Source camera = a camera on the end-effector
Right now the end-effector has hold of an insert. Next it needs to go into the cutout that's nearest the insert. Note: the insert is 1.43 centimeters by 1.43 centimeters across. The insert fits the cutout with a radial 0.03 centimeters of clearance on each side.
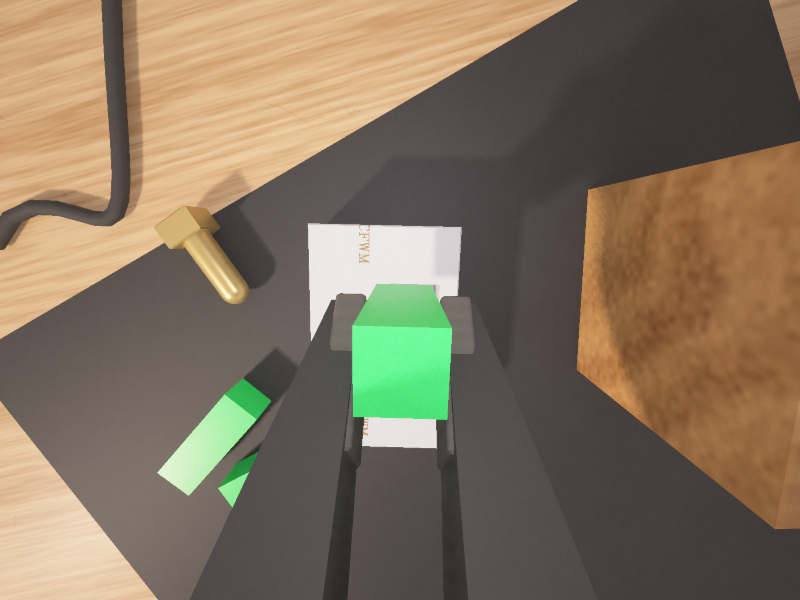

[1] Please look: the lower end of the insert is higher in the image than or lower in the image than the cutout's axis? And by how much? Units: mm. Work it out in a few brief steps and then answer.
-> Tip at [403, 311], cutout at [414, 308]
Gap along the axis ≈ 14.8 mm
Pushed straight in, it lands at [403, 300]
Its miss has a component of 7.7 px up in the image
Scale that way ≈ 3.21 px/mm
Offset = 7.7 / 3.21 = 2.4 mm
=> higher, 2.4 mm

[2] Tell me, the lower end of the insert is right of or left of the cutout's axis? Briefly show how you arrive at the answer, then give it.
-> Tip at [403, 311], cutout at [414, 308]
Gap along the axis ≈ 14.8 mm
Pushed straight in, it lands at [403, 300]
Its miss has a component of 11.1 px left
Scale that way ≈ 3.28 px/mm
Offset = 11.1 / 3.28 = 3.4 mm
=> left
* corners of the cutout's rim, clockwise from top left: [390, 283], [439, 284], [437, 332], [389, 330]
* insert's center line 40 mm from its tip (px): [401, 368]
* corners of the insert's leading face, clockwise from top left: [376, 283], [431, 285], [429, 337], [375, 336]
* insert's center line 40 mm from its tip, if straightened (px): [401, 368]
